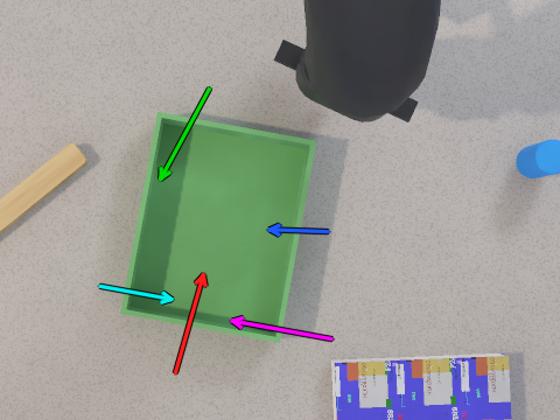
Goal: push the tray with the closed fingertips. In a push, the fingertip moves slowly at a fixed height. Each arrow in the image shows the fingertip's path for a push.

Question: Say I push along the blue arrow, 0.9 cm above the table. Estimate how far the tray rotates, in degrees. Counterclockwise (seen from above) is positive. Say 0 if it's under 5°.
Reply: 0
